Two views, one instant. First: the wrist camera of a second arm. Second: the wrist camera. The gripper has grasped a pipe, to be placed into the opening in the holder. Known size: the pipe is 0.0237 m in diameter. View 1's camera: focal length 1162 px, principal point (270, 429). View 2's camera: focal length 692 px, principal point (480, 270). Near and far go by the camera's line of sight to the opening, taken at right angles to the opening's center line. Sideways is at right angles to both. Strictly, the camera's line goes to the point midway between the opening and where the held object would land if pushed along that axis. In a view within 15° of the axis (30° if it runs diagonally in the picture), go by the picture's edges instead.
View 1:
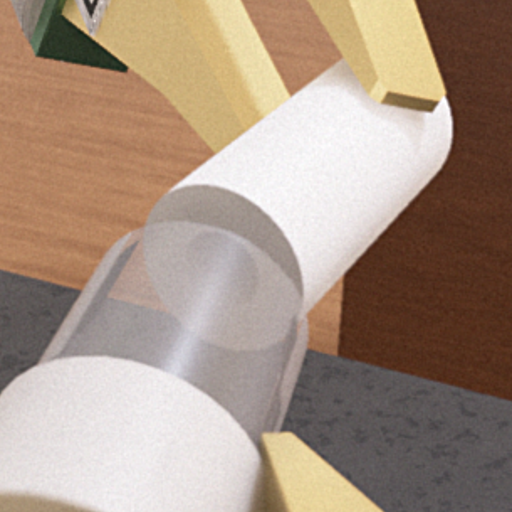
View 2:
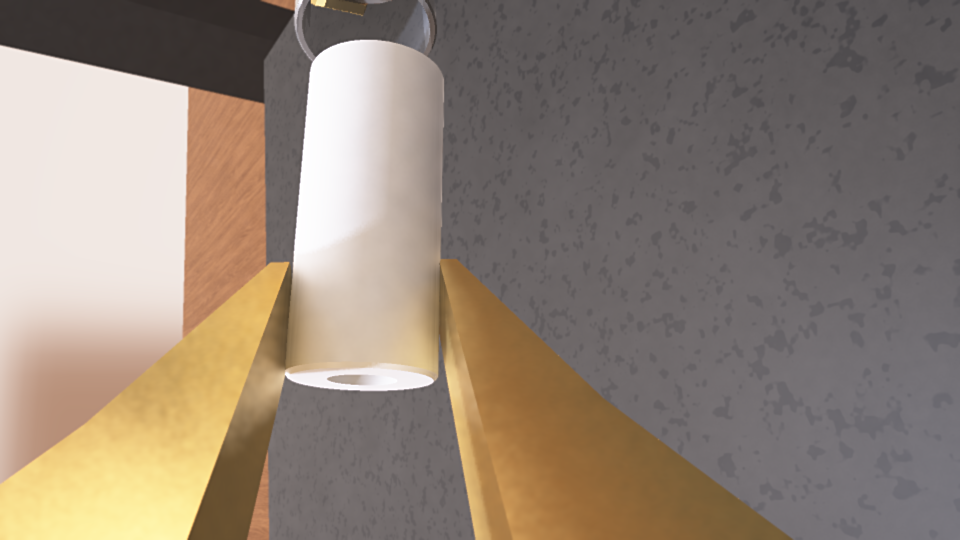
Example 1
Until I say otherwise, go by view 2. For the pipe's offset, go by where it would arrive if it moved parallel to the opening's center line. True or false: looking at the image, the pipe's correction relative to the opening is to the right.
False
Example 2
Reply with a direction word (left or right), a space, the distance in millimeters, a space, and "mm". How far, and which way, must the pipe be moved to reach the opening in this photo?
left 1.9 mm
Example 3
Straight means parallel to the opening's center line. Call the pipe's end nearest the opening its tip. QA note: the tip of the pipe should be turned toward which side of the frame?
Left
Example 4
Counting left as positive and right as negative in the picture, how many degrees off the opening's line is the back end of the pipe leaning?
4°
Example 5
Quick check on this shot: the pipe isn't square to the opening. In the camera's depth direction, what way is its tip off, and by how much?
Toward the camera, 14°
